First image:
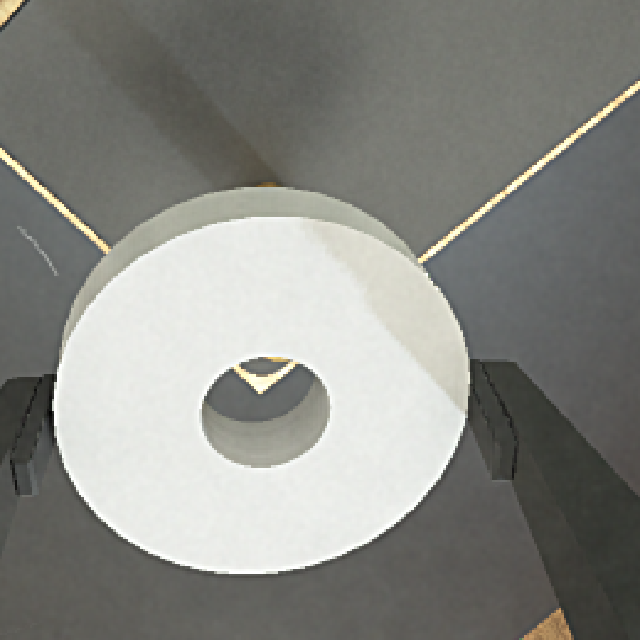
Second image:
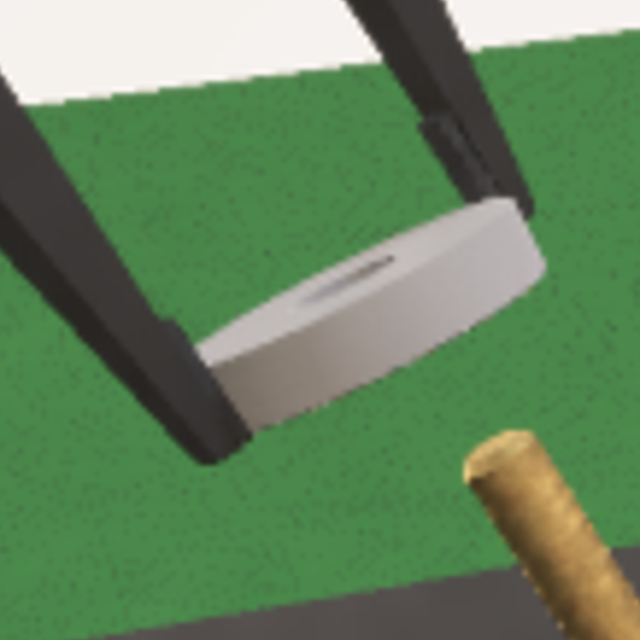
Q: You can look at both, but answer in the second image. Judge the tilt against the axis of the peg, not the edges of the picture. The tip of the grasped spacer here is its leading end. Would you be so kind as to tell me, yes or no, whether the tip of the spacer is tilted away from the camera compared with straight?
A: No
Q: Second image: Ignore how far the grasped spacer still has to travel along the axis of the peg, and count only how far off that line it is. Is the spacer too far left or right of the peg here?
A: left
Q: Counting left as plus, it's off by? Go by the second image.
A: 5.6 mm
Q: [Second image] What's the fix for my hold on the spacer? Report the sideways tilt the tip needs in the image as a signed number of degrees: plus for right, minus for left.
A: 4°
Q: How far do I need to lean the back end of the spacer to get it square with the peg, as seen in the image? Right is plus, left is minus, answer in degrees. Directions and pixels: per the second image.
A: -4°
